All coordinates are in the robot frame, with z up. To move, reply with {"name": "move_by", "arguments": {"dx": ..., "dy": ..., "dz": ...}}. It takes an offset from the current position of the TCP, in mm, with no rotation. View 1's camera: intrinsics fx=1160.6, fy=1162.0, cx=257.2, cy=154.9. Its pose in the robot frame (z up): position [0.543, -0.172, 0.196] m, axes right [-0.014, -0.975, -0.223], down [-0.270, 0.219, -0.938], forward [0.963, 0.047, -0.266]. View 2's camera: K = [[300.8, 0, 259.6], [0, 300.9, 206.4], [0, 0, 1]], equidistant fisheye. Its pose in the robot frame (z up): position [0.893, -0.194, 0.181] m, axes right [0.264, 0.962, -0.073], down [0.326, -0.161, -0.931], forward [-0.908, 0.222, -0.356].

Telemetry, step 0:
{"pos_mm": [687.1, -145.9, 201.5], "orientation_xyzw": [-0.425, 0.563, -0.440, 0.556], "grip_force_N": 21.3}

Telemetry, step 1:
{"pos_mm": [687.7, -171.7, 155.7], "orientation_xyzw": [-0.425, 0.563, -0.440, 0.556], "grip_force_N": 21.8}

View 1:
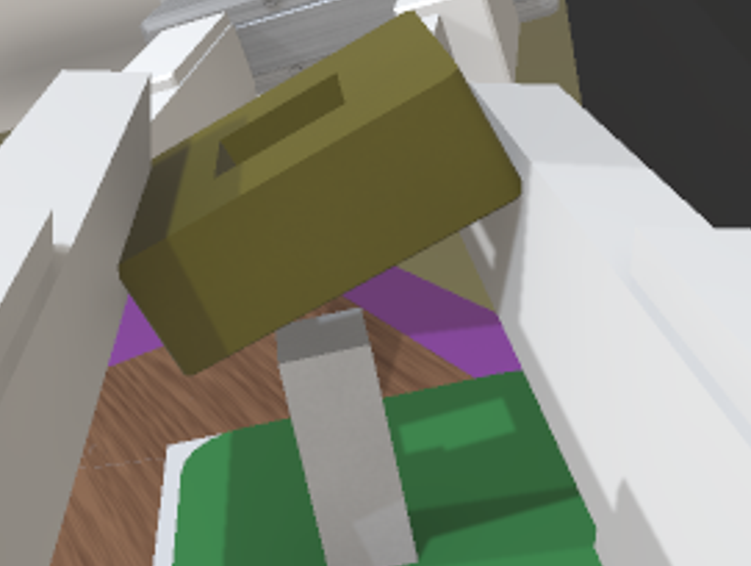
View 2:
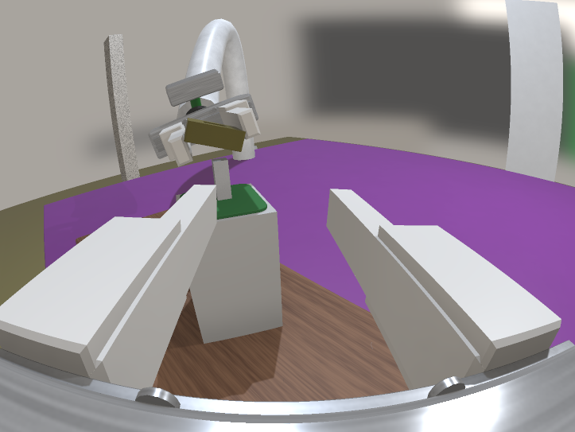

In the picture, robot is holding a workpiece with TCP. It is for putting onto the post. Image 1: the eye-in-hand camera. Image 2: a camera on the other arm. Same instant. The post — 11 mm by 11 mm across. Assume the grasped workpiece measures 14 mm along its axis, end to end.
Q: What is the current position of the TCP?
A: [687.7, -171.7, 155.7]
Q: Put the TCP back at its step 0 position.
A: {"name": "move_by", "arguments": {"dx": -0.6, "dy": 25.8, "dz": 45.8}}
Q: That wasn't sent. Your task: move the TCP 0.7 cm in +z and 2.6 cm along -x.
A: {"name": "move_by", "arguments": {"dx": -26.0, "dy": 0.0, "dz": 7.0}}
